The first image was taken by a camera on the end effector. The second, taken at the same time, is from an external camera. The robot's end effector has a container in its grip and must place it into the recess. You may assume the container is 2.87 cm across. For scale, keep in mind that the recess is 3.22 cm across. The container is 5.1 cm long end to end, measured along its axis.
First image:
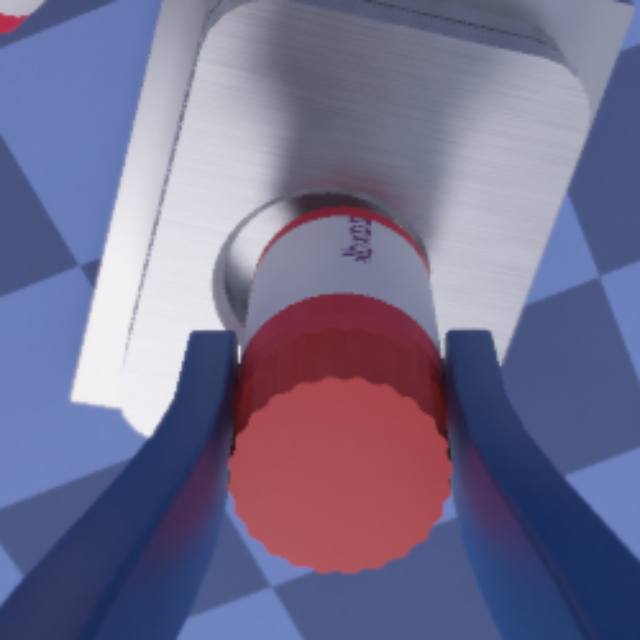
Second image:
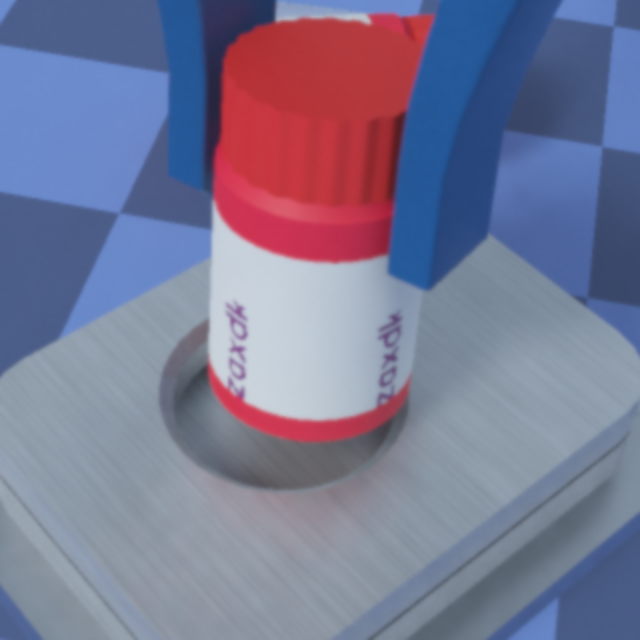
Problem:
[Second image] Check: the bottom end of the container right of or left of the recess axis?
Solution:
Right
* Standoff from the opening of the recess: 2 mm
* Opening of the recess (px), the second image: [284, 389]
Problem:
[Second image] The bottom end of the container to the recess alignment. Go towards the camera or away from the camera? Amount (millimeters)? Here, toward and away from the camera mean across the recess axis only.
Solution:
0 mm
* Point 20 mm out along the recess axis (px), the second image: [289, 293]
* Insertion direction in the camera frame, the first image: [-0.10, -0.37, 0.92]
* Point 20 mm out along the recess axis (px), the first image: [328, 360]
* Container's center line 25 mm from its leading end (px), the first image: [341, 363]
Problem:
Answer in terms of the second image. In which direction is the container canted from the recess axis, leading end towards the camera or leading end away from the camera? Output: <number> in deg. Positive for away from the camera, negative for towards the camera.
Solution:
-8.6
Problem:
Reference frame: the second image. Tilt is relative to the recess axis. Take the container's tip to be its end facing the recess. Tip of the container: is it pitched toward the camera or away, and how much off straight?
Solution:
Toward, 8.6°
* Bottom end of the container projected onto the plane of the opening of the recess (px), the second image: [308, 392]
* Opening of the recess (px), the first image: [322, 284]
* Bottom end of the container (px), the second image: [308, 382]
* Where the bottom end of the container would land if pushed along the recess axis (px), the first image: [340, 275]
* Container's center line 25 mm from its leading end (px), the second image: [320, 239]
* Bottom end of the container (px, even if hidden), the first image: [341, 283]
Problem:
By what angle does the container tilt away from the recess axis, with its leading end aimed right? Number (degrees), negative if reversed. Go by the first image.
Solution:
3.2
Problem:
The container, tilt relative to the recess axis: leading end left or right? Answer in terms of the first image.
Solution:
Right
